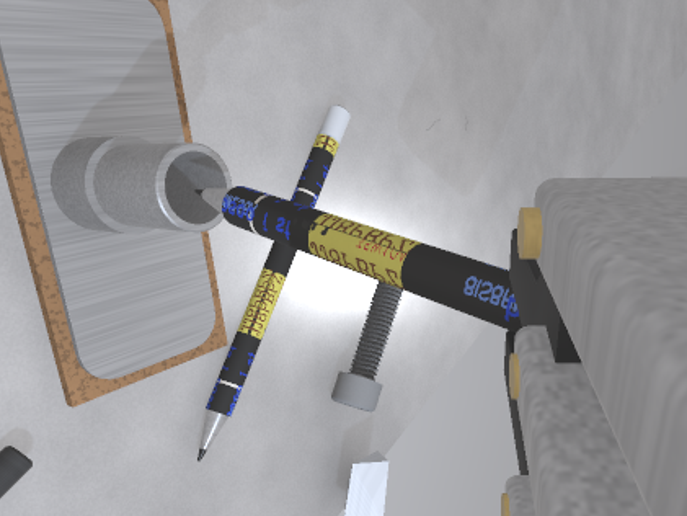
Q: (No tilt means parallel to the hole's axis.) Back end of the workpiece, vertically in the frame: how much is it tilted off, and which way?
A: 10°, down
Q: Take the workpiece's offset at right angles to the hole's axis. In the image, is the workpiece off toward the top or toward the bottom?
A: Bottom
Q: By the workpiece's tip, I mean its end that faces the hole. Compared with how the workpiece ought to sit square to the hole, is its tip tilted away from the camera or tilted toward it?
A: Away from the camera
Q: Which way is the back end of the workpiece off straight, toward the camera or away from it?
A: Toward the camera, by 3°.
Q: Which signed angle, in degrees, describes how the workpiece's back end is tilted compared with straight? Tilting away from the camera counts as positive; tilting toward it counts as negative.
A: -3°
